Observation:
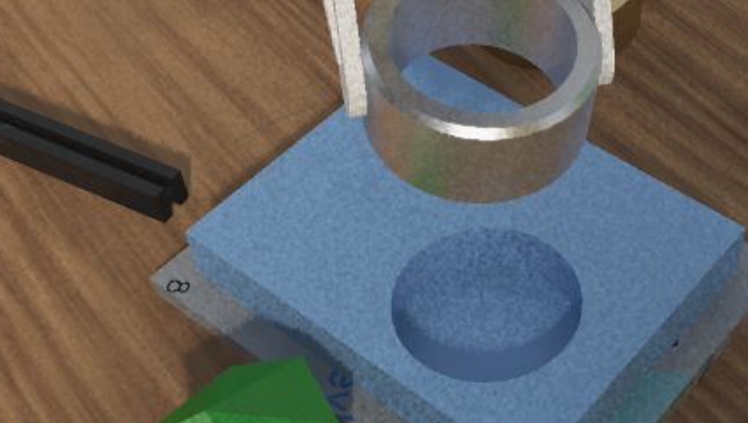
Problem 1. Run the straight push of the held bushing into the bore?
No. Tilt the held bushing's back end 6° to the left and 7° away from the viewer, pivoting on its lower end. Then slide it straight in.
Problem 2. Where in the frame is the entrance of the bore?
(486, 301)
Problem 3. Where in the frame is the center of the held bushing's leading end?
(476, 110)
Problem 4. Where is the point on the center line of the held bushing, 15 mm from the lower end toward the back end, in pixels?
(482, 47)
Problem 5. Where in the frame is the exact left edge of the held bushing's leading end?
(362, 109)
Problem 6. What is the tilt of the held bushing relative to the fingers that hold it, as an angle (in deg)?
47°
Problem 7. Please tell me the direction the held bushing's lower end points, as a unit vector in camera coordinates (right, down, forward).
[-0.09, 0.55, 0.83]
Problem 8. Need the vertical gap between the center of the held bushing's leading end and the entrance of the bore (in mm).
52 mm
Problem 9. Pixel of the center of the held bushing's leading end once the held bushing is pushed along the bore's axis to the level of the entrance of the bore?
(486, 302)
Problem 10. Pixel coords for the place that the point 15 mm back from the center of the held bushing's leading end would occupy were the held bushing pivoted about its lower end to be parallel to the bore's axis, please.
(472, 39)
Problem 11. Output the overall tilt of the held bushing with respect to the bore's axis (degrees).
9°
